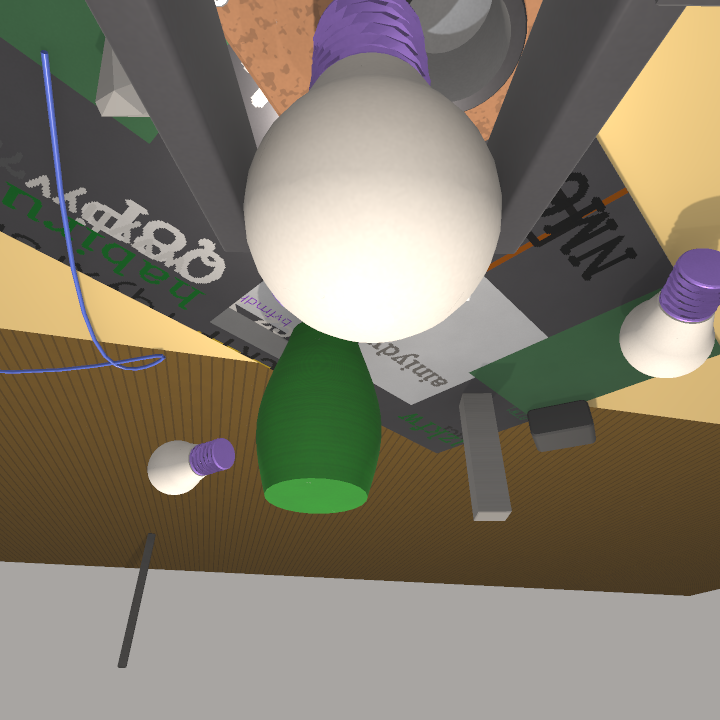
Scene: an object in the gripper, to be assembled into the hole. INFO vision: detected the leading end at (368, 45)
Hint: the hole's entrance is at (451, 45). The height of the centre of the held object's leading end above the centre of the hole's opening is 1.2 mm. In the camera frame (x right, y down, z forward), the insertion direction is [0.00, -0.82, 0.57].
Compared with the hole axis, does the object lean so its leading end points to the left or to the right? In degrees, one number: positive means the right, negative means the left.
1
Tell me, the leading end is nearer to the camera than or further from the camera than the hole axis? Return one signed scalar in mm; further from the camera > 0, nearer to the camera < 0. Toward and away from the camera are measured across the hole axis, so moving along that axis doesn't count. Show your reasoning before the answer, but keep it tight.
Leading end at (368, 45), hole at (451, 45)
Gap along the axis ≈ 1.2 mm
Pushed straight in, it lands at (368, 43)
Its miss has a component of 20.7 px nearer to the camera
Scale that way ≈ 4.57 px/mm
Offset = 20.7 / 4.57 = 4.5 mm
Answer: -4.5
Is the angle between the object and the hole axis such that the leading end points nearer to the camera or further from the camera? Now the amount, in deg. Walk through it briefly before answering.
If it were straight, the object would be seen about 24° from end-on
It's seen about 29° from end-on
Its rear end leans 29 - 24 = 5° further from the camera, so its leading end points nearer to the camera
Answer: nearer, 5 degrees
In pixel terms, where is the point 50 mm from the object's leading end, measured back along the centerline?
(371, 200)
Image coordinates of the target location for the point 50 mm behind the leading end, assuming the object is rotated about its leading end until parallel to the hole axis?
(372, 180)
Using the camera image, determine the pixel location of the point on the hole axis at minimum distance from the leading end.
(452, 47)
